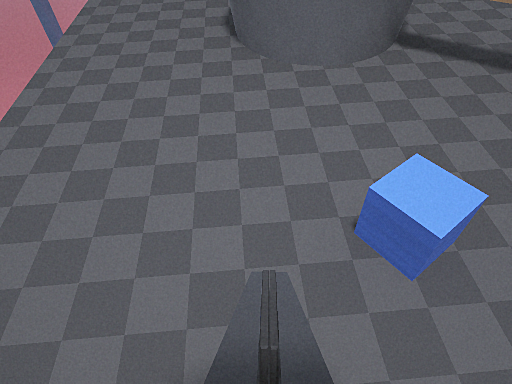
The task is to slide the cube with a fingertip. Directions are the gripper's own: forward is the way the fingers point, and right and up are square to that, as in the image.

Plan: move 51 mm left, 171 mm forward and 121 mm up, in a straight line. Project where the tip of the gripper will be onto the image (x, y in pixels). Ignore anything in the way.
[202, 26]

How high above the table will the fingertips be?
13 mm

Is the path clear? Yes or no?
Yes
